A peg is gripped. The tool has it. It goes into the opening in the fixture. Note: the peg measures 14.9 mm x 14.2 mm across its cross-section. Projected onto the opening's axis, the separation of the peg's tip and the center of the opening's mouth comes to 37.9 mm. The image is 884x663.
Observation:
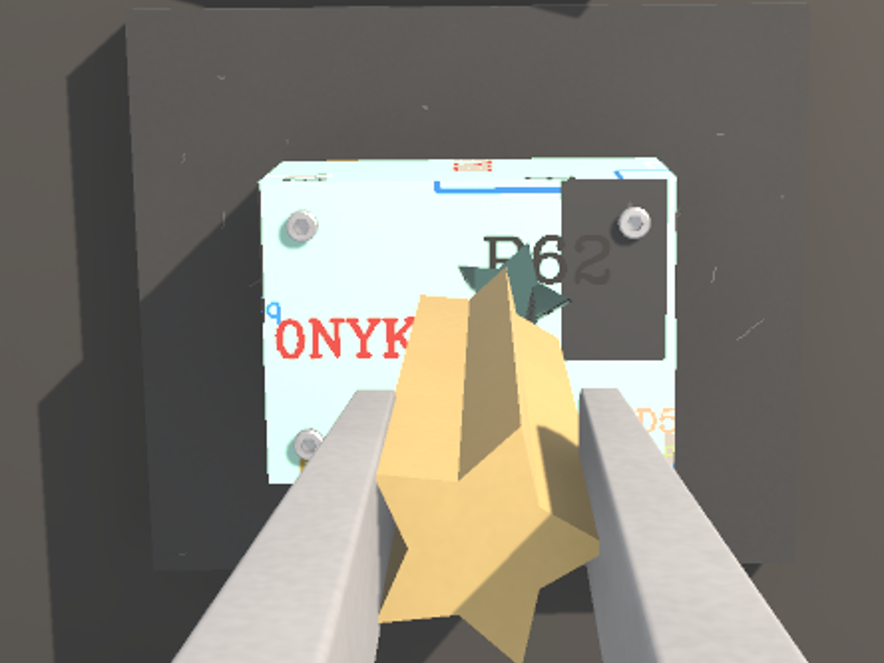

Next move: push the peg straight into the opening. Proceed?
No. Tilt the peg's tail end 2 degrees down in the image, pivoting on its tip. Move the peg 3.3 mm right and 3.9 mm down in the image. Then slide it straight in.
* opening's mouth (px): (509, 301)
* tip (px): (482, 338)
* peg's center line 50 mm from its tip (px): (481, 470)
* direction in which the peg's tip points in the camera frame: [-0.01, -0.14, 0.99]
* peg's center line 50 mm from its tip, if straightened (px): (481, 497)
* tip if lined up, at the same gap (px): (514, 375)
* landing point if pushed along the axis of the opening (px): (483, 271)
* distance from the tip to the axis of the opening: 5.1 mm
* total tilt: 2 degrees
